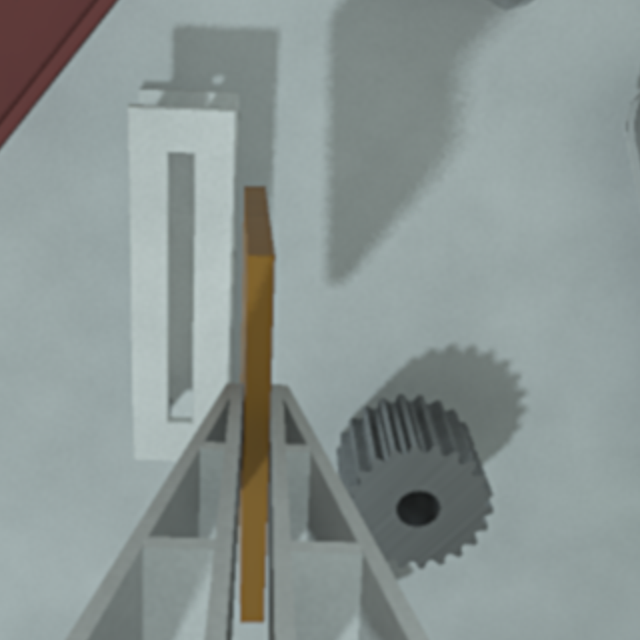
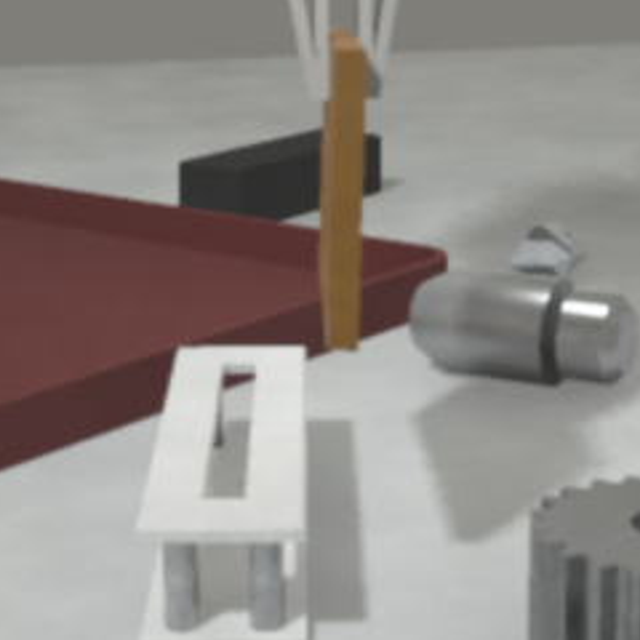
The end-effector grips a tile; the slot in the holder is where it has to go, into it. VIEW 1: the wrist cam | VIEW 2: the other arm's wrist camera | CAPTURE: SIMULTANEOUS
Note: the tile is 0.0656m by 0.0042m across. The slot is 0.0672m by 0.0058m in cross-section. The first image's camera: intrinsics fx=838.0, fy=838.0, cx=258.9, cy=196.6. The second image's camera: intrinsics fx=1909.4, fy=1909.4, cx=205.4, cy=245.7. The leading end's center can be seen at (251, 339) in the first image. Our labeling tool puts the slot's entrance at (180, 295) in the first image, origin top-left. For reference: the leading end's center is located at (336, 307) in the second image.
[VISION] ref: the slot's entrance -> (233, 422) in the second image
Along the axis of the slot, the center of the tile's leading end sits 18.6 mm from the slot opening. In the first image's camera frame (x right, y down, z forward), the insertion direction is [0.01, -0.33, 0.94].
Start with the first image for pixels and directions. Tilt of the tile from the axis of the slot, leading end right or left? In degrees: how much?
Left, 2 deg
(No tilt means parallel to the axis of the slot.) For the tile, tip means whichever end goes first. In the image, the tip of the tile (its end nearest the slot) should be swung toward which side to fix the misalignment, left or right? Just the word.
right
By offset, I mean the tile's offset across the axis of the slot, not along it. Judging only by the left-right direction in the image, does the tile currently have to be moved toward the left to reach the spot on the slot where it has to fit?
Yes
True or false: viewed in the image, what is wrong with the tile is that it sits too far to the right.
True
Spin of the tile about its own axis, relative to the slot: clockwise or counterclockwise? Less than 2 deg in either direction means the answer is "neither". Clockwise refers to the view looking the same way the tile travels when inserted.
neither
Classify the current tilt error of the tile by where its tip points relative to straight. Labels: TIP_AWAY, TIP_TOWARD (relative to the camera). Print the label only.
TIP_AWAY
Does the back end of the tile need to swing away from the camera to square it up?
Yes
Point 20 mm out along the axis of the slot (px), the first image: (171, 338)
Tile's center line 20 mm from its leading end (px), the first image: (253, 386)
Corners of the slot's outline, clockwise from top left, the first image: (168, 152), (195, 153), (192, 422), (168, 421)
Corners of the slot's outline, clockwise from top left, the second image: (223, 361), (256, 361), (244, 497), (203, 497)
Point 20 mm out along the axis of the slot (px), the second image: (230, 298)
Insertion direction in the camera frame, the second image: [0.03, 0.97, 0.22]
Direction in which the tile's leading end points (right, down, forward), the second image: [-0.02, 0.99, 0.16]
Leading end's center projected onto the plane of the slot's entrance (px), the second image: (337, 422)
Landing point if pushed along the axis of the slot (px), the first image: (253, 299)
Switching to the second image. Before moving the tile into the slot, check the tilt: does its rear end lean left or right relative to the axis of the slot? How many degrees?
Right, 2 deg
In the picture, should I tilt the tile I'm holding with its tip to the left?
No
